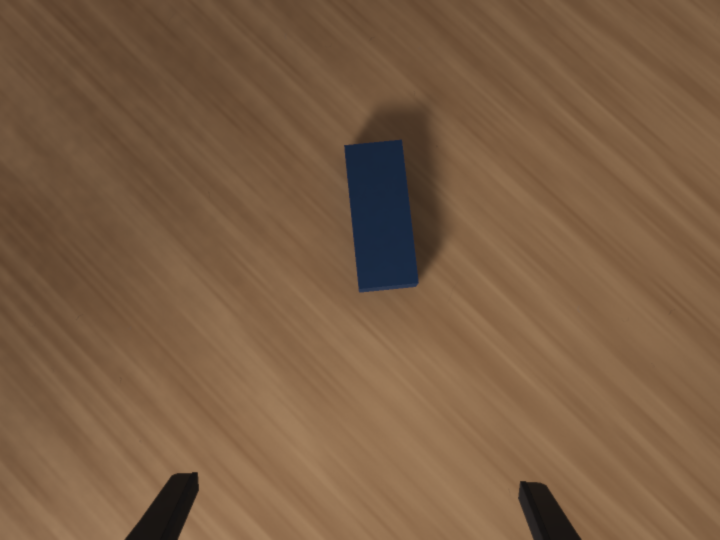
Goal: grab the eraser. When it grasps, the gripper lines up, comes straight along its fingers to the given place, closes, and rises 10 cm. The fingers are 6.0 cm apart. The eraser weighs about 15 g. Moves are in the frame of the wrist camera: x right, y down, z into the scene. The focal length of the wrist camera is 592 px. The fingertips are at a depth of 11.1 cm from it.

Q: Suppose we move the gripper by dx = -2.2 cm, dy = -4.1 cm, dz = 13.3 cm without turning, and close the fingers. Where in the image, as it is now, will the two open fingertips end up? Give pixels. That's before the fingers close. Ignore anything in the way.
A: [233, 267] and [378, 271]

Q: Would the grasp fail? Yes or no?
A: Yes
